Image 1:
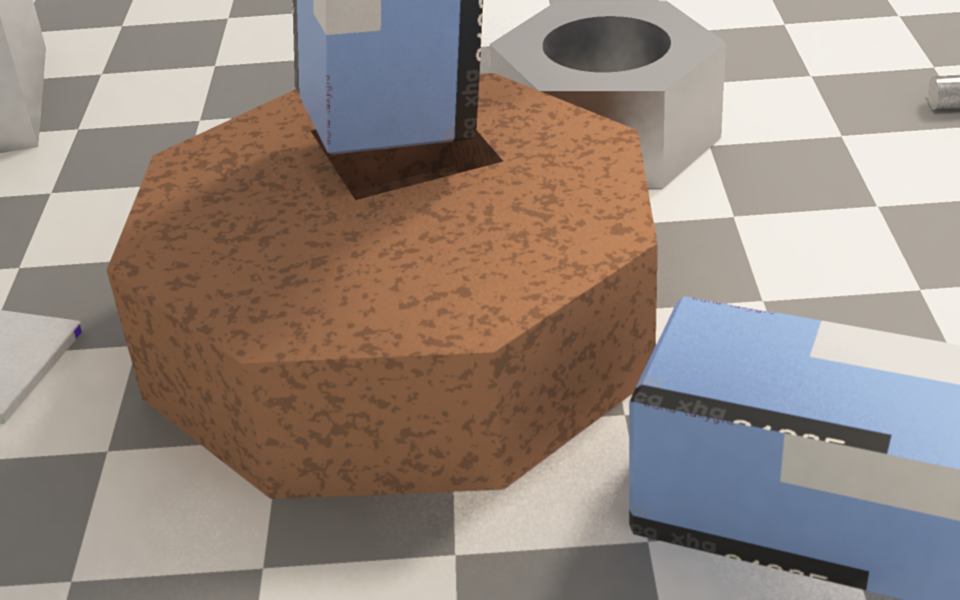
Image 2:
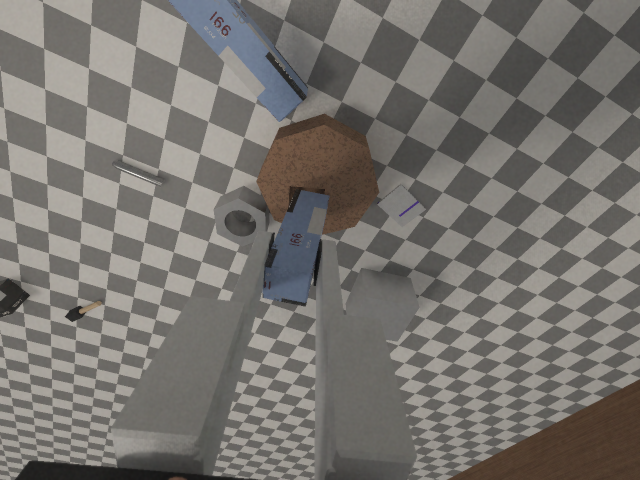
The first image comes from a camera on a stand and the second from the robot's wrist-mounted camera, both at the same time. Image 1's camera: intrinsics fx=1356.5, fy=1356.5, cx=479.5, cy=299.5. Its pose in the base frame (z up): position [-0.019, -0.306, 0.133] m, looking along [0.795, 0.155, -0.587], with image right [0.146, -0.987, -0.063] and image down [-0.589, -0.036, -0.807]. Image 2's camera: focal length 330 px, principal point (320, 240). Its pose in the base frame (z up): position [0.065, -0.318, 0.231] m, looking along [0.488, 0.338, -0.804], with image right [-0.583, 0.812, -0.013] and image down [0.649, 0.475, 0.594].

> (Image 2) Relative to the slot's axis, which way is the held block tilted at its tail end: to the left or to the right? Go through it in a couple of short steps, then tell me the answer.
Tip at (310, 206)
50 mm back along its center line: (297, 248)
If it were straight, that would be at (307, 250)
The difference has a component of 10.2 px to the left
At about 1.74 px/mm, that's 10.2 / 1.74 = 5.9 mm
Its tail end leans asin(5.9 / 50) = 7° that way, so its tip points to the right
Answer: Left

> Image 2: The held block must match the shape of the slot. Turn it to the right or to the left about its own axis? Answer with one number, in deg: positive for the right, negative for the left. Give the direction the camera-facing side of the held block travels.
-3

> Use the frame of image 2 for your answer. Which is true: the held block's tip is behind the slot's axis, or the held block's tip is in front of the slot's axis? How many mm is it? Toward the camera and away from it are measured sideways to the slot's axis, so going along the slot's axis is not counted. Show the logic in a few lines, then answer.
Image 2: tip at (310, 206), slot at (306, 203)
Image 1: tip at (383, 115), slot at (404, 145)
Let g be the gap along the axis, d the offset away from image 2's camera, and s the offset to the right in image 2
s ≈ 3.5 mm
In image 2 it looks 2.0 mm out along the axis: 0.5 g + 0.86 d - 0.01 s = 2.0
In image 1 it looks 5.0 mm out along the axis: 0.87 g + 0.47 d - 0.14 s = 5.0
Solving: g = 7.3 mm, d = -1.9 mm
Answer: In front, 1.9 mm

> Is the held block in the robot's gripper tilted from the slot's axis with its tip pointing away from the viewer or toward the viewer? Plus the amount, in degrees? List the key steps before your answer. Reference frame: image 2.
Tip at (310, 206)
50 mm back along its center line: (297, 248)
If it were straight, that would be at (307, 250)
The difference has a component of 0.7 px toward the viewer
At about 1.36 px/mm, that's 0.7 / 1.36 = 0.5 mm
Its tail end leans asin(0.5 / 50) = 1° that way, so its tip points away from the viewer
Answer: Away, 1 deg

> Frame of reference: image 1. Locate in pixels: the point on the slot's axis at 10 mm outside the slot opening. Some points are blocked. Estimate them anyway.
(398, 90)

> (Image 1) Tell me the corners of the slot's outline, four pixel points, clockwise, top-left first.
(310, 130), (448, 97), (503, 161), (355, 200)

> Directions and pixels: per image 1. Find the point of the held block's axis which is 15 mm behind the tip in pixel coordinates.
(384, 26)

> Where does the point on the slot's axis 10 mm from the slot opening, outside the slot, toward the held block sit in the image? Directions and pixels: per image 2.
(305, 210)

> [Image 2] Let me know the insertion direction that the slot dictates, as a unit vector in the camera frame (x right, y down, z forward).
[0.01, -0.59, 0.80]

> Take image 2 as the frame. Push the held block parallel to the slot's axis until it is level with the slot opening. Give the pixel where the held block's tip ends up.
(311, 201)

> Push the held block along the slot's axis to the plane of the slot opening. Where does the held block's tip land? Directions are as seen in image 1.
(387, 155)
